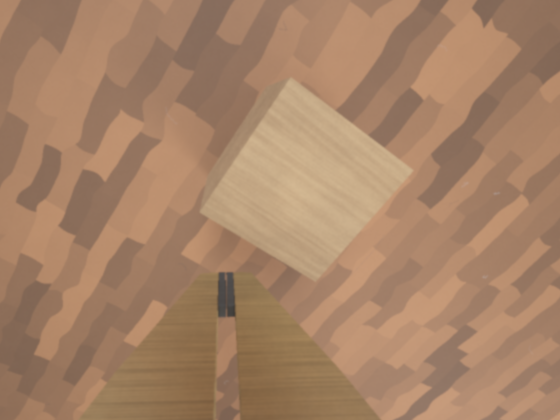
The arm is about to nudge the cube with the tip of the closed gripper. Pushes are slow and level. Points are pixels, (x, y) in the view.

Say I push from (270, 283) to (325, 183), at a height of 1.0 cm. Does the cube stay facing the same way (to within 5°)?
No
